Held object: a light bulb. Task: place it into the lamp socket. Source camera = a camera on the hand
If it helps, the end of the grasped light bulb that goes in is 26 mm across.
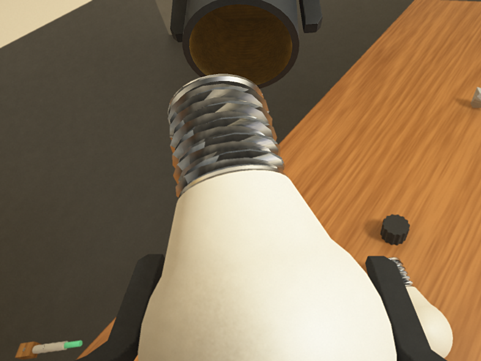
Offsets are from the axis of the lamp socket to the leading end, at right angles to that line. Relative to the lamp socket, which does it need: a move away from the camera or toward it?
toward

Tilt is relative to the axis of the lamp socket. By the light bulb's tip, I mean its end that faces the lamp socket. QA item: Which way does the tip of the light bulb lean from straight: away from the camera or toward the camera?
The tip leans 4° away from the camera.

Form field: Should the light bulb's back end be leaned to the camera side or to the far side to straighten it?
The back end should be leaned 4° to the far side.

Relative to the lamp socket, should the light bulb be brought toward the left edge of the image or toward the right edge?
It should be brought toward the right edge.

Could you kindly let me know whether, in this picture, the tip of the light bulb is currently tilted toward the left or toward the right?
The tip is tilted toward the left.

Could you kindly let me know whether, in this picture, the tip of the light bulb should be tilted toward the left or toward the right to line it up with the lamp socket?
The tip should be tilted toward the right.
